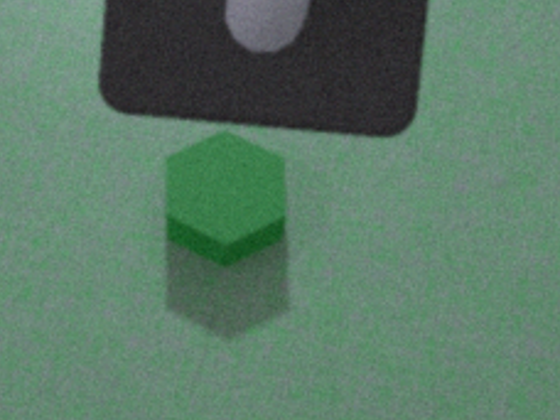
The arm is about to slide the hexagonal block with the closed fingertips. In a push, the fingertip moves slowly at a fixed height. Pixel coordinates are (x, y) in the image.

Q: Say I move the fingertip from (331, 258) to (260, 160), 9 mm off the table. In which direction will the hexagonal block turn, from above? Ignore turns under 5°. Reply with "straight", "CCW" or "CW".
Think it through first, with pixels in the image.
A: In the image, it goes mostly up.
The center of mass is at (224, 198).
The push's line passes right of the center of mass.
Pushing up, right of the center of mass, turns it counterclockwise.
Answer: CCW
